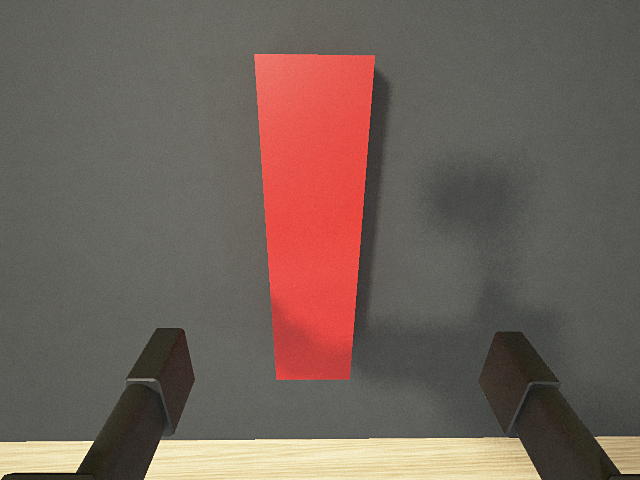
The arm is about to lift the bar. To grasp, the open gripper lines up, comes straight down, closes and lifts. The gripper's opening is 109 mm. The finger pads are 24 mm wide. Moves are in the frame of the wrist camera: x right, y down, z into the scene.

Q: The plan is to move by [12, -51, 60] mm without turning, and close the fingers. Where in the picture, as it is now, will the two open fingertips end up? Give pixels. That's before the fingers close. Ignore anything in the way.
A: [255, 224] and [454, 227]

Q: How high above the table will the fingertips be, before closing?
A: 8 mm

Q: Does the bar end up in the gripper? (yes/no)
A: yes
